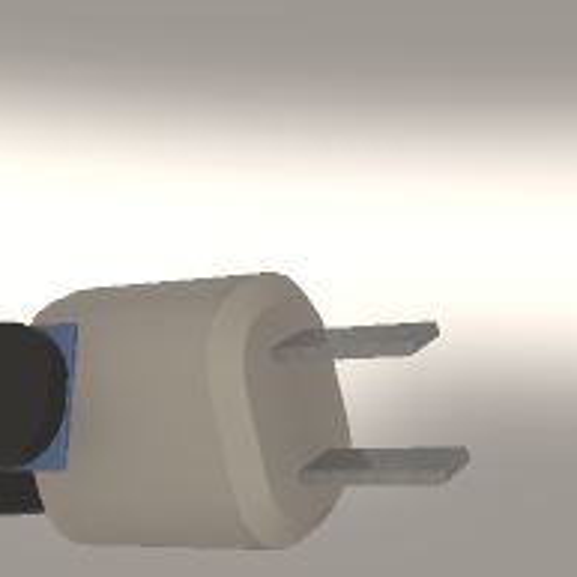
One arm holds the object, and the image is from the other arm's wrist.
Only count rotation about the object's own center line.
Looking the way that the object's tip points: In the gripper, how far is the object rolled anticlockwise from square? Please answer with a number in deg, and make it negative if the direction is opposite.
-27.9

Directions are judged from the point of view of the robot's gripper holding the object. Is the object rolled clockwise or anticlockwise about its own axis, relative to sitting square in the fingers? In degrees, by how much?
27.9° clockwise

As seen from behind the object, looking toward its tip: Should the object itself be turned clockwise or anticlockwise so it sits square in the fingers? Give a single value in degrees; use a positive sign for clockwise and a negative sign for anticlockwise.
-27.9

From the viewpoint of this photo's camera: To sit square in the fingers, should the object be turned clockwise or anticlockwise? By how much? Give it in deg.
27.9° clockwise
